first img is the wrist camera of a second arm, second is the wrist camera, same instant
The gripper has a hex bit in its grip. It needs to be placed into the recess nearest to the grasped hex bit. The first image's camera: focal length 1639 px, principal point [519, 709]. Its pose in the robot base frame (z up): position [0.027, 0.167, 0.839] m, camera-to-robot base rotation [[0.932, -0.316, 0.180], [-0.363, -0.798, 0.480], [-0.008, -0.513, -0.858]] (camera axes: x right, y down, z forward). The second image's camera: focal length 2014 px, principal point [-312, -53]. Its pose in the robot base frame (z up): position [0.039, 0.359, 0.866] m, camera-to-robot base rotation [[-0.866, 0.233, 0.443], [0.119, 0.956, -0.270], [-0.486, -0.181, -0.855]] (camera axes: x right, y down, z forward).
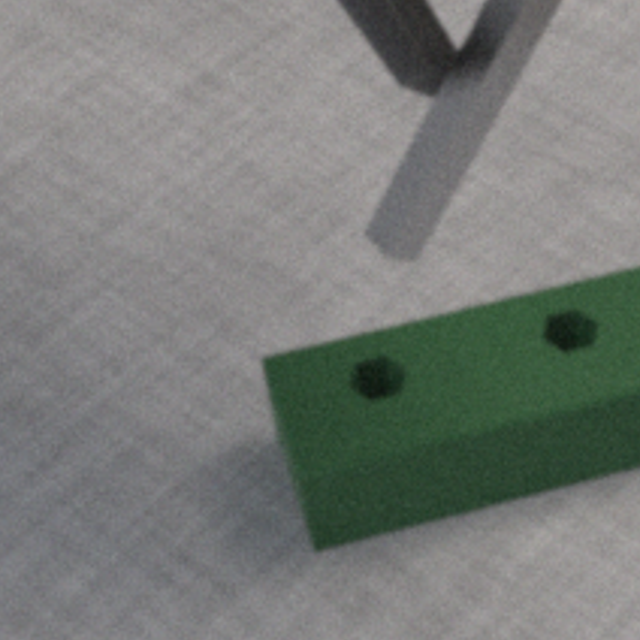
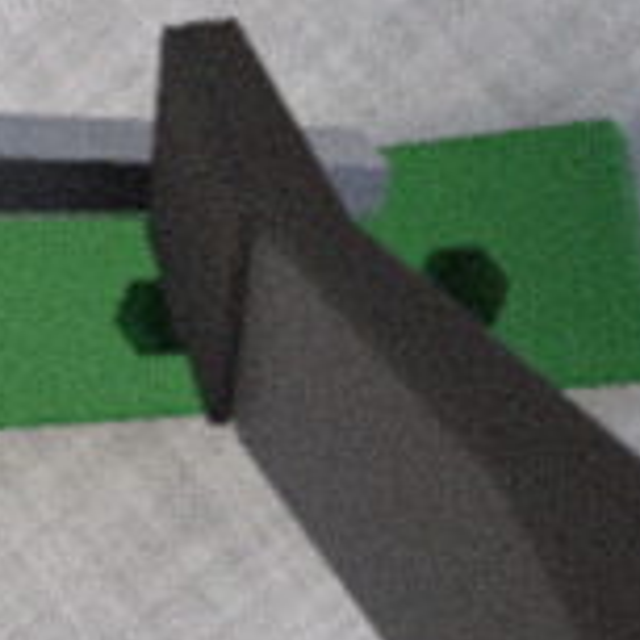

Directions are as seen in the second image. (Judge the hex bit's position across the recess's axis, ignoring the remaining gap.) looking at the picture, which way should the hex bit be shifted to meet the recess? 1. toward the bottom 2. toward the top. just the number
1

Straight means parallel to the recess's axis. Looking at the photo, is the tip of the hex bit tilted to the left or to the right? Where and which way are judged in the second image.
To the right.

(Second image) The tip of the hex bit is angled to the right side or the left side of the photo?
It is angled to the right side.
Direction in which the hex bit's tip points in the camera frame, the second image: [0.85, 0.07, 0.51]
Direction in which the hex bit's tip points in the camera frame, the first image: [-0.47, 0.58, 0.67]
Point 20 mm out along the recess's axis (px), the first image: [367, 287]

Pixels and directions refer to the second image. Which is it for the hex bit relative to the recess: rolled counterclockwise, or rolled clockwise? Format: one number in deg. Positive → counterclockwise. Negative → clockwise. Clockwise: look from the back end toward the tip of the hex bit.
1
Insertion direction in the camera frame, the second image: [0.49, 0.18, 0.86]
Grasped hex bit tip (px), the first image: [391, 243]
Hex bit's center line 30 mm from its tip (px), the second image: [108, 170]

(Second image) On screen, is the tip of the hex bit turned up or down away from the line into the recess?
up

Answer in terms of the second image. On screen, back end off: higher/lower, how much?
Lower, 2°
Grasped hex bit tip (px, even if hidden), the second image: [353, 175]
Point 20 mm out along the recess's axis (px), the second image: [428, 280]
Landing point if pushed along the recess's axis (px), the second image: [422, 204]
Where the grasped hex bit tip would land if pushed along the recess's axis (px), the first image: [408, 415]
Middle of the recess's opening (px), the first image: [378, 378]
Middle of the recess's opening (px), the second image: [461, 288]
